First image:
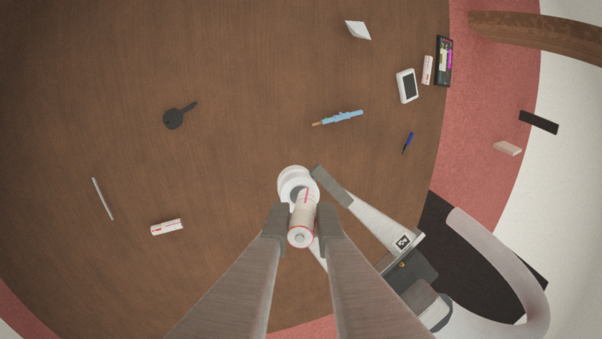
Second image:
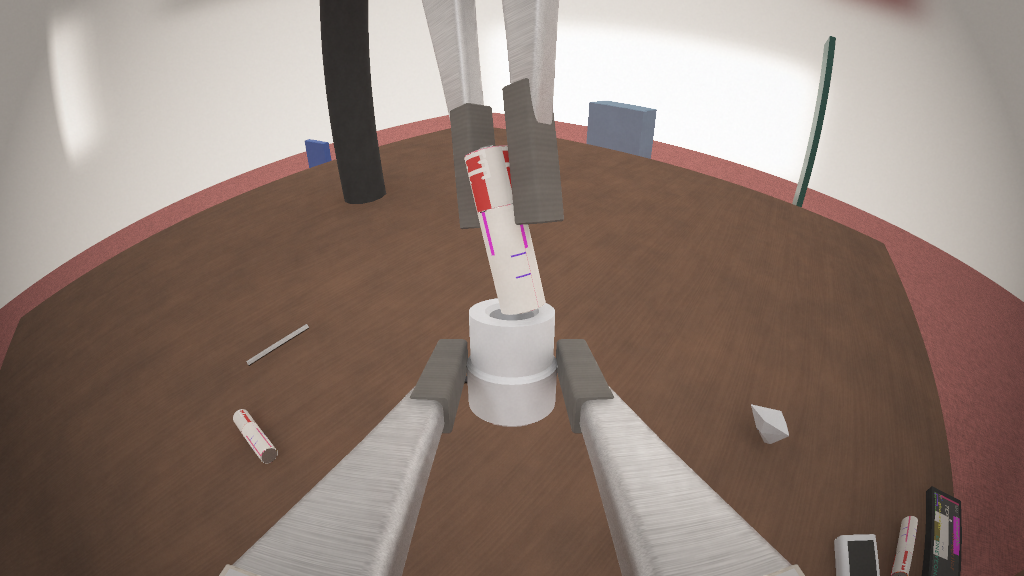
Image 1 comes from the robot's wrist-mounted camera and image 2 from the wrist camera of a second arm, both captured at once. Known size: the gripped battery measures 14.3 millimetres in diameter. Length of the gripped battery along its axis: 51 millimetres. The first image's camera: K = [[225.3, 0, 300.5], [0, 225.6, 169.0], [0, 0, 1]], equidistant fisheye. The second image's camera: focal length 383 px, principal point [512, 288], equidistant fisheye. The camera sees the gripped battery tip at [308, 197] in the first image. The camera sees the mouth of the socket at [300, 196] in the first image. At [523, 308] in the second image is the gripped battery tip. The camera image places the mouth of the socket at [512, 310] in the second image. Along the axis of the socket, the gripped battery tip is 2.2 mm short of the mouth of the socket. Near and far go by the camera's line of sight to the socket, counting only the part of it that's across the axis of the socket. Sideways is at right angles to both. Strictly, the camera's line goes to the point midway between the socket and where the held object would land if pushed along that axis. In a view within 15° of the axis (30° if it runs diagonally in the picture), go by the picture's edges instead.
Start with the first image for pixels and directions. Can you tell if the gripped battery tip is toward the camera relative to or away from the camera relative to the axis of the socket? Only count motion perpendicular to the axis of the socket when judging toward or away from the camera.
away
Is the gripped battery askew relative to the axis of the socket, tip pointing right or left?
right
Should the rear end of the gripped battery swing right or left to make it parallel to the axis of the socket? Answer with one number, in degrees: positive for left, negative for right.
-14.3
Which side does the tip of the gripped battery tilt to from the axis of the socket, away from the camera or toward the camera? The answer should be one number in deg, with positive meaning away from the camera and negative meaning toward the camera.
0.0
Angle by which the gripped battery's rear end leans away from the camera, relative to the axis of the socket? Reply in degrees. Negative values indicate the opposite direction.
0.0
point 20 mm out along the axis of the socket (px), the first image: [303, 206]
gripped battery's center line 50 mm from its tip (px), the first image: [299, 237]
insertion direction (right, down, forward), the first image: [-0.12, -0.21, 0.97]
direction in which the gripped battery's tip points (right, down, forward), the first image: [0.11, -0.30, 0.95]
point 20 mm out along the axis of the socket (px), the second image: [512, 250]
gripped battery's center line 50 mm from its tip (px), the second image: [486, 151]
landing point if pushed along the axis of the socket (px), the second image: [523, 314]
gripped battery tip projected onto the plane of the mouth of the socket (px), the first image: [307, 196]
